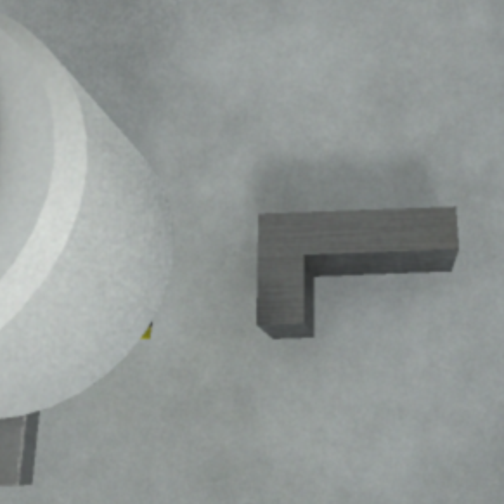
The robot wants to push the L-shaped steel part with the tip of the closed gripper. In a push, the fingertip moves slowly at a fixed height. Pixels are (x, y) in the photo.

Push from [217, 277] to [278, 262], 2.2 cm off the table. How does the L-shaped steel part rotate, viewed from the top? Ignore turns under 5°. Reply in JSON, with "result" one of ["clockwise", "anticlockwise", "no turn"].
{"result": "no turn"}
